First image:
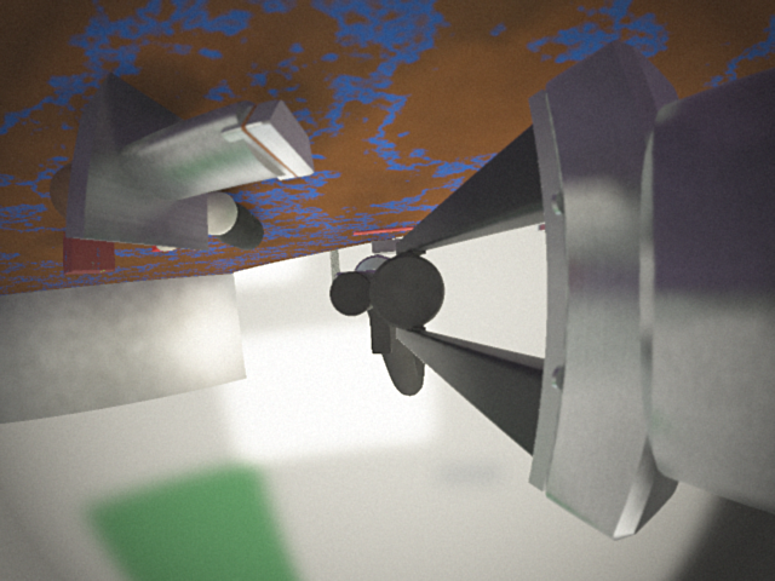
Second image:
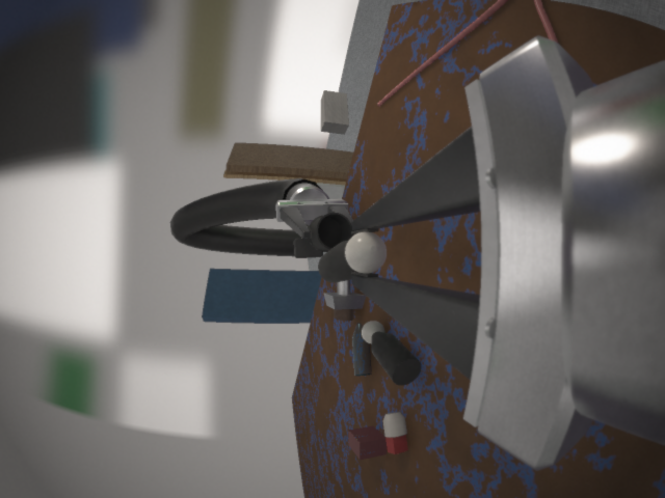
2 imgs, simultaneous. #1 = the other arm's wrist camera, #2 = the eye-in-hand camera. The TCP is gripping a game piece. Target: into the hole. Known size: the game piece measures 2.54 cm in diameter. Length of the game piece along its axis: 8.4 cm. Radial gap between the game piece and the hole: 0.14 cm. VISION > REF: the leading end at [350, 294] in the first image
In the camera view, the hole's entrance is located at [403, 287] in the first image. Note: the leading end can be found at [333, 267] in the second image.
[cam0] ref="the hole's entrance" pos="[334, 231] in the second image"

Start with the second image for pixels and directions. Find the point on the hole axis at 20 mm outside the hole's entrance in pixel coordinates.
[342, 229]
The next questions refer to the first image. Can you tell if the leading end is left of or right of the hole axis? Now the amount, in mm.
Left, 28.9 mm
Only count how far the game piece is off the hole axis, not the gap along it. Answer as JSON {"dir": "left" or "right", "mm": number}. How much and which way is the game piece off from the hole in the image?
{"dir": "left", "mm": 28.9}
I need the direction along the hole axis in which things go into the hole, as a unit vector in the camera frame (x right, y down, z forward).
[0.02, 0.08, -1.00]
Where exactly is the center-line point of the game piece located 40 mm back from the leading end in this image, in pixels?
[365, 290]
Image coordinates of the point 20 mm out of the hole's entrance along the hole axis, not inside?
[401, 285]
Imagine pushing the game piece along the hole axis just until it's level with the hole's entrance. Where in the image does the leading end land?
[349, 294]
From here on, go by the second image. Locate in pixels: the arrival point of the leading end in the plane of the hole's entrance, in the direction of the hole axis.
[332, 266]
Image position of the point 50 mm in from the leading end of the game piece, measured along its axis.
[353, 258]
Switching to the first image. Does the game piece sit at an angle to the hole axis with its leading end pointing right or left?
Left
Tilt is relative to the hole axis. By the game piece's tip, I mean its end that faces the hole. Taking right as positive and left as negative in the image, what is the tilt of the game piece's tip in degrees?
-9°
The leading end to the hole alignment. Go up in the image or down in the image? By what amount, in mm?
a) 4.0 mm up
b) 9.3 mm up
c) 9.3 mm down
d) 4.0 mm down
a
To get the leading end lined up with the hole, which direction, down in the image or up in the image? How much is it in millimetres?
Up, 4.0 mm
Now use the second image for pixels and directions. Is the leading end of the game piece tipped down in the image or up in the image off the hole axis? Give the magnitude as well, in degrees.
Down, 9°
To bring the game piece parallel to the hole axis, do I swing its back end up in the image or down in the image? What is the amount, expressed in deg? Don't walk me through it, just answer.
Down, 9°
